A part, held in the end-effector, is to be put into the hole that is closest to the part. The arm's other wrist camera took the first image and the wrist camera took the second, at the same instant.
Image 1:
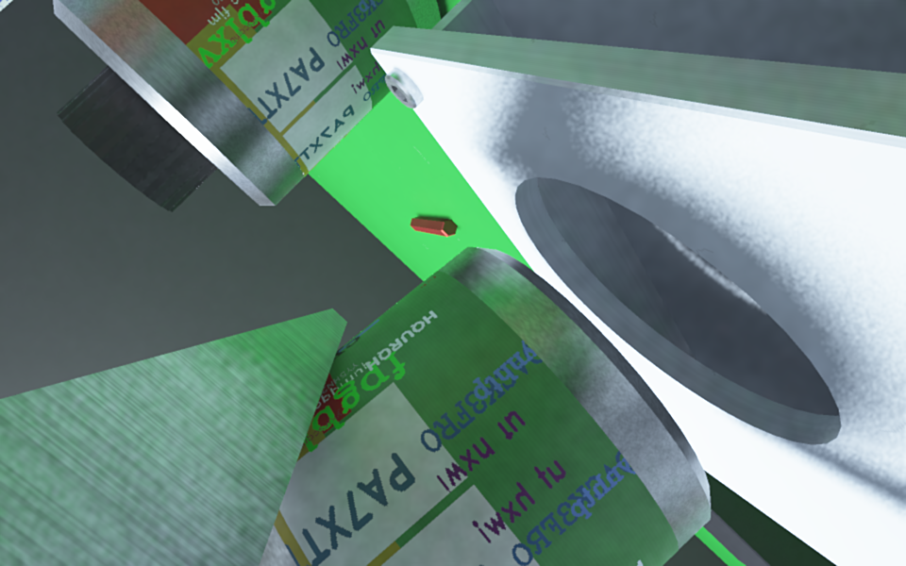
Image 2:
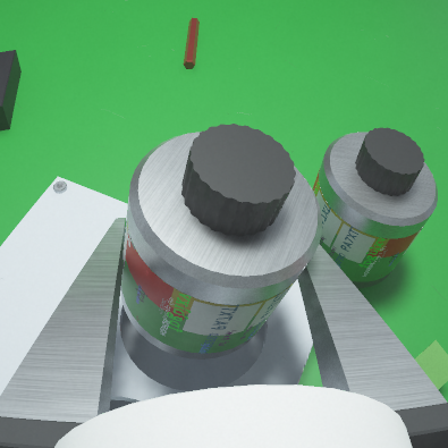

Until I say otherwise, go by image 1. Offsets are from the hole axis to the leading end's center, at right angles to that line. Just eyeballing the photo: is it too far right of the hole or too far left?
It's too far left.
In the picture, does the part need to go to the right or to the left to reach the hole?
It needs to go to the right.
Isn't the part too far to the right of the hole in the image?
No
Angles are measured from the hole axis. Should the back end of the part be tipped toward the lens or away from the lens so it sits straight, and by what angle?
Away from the lens, 3.7°
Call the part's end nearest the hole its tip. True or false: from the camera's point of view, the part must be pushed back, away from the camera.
False
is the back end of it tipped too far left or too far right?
left
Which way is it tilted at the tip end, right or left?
right
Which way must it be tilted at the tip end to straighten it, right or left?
left
